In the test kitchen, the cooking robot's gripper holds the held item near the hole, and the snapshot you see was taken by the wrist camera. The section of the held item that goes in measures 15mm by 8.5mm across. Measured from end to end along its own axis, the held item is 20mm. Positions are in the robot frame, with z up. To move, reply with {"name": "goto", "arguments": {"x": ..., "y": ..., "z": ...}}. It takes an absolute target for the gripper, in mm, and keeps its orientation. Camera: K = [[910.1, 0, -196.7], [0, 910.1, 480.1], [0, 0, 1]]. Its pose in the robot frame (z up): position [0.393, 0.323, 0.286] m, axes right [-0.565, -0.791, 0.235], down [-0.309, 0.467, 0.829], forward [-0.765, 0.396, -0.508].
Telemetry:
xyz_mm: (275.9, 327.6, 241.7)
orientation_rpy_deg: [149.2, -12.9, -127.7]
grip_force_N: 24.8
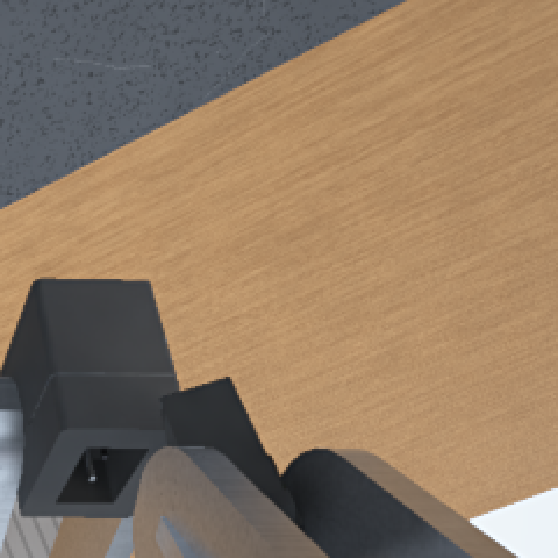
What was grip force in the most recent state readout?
24.8 N
